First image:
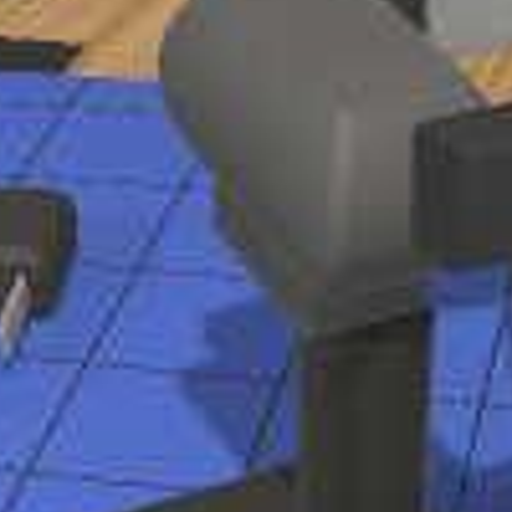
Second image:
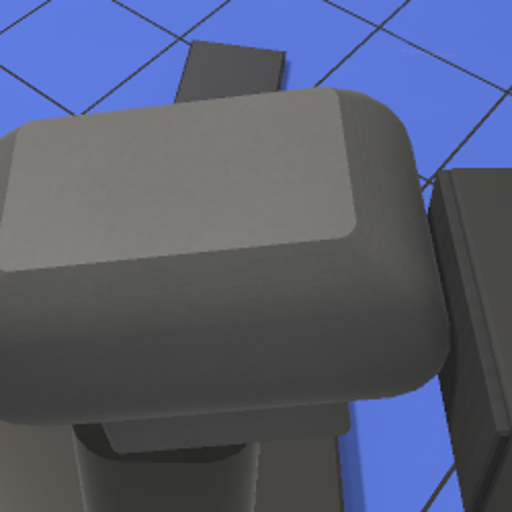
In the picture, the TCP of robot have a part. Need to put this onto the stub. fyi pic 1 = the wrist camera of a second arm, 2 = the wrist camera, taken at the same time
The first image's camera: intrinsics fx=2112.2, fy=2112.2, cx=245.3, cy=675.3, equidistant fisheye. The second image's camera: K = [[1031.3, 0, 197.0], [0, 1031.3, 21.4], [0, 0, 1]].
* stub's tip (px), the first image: (364, 300)
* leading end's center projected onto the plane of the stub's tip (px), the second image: (228, 381)
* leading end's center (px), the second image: (228, 370)
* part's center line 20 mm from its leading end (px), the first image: (330, 146)
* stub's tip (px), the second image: (165, 404)
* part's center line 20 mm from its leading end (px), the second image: (202, 276)
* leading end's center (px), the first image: (317, 266)
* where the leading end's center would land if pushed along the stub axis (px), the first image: (317, 281)
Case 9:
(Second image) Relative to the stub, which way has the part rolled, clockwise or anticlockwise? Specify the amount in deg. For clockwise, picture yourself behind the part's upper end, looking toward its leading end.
anticlockwise, 1°
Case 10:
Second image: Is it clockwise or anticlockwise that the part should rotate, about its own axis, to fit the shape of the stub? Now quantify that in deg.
clockwise, 1°
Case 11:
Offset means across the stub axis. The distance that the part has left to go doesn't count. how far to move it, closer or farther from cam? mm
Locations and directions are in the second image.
closer, 3.1 mm
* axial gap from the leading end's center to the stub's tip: 2.5 mm
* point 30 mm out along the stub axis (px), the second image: (159, 256)
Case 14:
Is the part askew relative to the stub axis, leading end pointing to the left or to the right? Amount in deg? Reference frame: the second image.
right, 9°
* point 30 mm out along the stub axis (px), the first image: (368, 99)
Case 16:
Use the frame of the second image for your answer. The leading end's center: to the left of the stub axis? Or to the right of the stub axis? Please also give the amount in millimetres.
right, 7.7 mm
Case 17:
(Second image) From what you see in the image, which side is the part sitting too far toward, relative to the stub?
The right
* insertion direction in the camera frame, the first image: [0.02, 0.77, 0.64]
